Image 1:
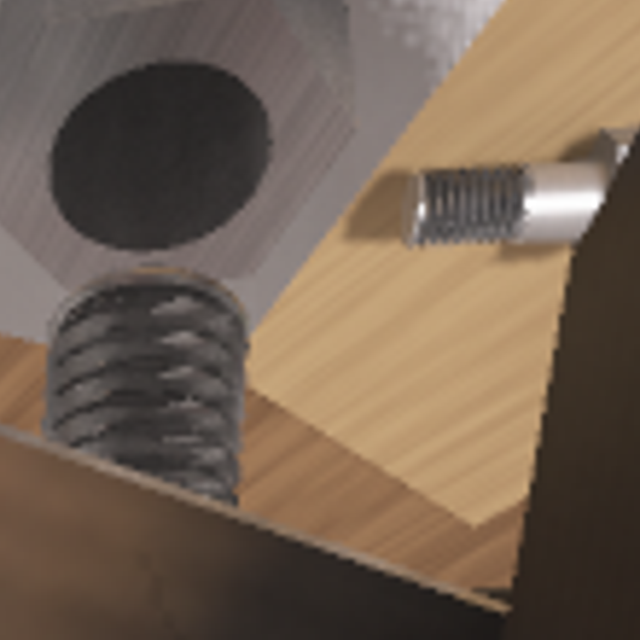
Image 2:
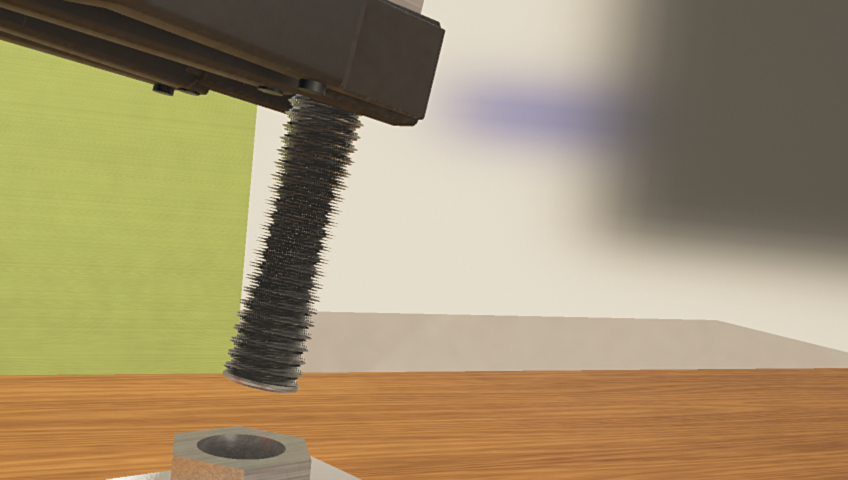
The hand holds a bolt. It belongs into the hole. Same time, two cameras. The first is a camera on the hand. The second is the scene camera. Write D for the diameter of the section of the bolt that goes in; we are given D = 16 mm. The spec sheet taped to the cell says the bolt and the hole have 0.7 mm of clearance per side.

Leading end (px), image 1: (148, 326)
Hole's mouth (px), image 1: (158, 163)
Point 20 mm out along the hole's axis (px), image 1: (167, 381)
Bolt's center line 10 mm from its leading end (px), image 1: (139, 447)
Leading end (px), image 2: (259, 383)
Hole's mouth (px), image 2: (241, 446)
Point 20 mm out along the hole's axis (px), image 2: (250, 346)
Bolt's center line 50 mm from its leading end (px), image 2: (319, 139)
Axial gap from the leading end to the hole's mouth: 12 mm
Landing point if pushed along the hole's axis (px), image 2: (254, 443)
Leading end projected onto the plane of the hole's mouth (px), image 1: (143, 198)
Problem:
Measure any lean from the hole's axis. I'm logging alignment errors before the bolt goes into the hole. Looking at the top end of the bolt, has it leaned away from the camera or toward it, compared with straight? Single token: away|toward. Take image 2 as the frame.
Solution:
away
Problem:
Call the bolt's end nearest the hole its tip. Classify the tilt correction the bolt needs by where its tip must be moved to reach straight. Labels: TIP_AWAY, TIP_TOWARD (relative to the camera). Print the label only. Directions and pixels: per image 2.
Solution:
TIP_AWAY
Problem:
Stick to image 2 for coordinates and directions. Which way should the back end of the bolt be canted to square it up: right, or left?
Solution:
It should be canted left.
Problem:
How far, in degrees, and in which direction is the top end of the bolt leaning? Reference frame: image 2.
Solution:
8.8° to the right
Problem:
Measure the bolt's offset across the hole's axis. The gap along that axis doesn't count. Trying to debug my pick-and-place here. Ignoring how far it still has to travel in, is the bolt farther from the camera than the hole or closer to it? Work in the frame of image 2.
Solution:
Farther
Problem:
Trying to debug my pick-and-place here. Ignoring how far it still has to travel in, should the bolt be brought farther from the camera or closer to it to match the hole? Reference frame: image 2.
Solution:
Closer
